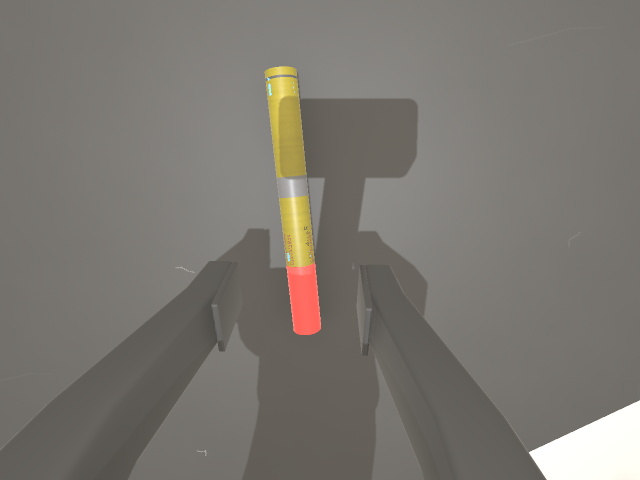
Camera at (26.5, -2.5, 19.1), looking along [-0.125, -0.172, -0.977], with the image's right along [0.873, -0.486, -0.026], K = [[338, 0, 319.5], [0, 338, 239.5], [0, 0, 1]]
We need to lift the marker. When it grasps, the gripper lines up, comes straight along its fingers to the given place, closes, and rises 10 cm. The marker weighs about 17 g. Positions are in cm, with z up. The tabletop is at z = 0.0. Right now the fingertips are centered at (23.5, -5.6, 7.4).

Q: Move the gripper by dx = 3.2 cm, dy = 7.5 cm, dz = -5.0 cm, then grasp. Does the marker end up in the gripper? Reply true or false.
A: false

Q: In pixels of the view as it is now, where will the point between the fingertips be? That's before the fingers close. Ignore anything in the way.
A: (287, 80)

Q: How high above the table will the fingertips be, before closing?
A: 2.4 cm

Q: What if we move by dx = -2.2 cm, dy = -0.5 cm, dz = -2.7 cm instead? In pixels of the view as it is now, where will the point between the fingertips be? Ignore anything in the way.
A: (268, 294)

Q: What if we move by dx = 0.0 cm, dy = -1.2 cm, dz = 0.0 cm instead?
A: (314, 310)

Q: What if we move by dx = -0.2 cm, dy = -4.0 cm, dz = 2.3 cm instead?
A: (349, 415)

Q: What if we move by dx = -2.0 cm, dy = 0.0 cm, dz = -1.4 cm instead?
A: (259, 295)
